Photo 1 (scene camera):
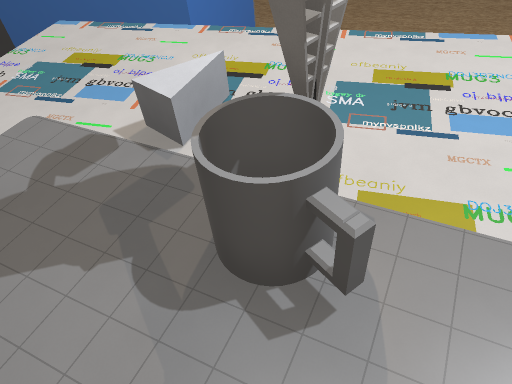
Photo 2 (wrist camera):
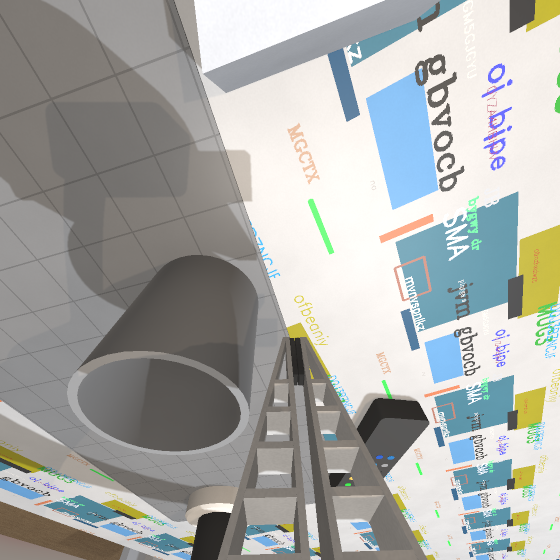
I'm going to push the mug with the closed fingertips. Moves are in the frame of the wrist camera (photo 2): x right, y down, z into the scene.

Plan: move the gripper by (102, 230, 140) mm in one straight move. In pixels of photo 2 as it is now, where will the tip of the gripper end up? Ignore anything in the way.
(385, 531)

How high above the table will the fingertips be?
52 mm

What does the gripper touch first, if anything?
Nothing

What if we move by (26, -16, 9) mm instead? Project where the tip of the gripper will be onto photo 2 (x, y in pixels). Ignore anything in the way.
(344, 306)

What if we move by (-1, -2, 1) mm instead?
(292, 338)
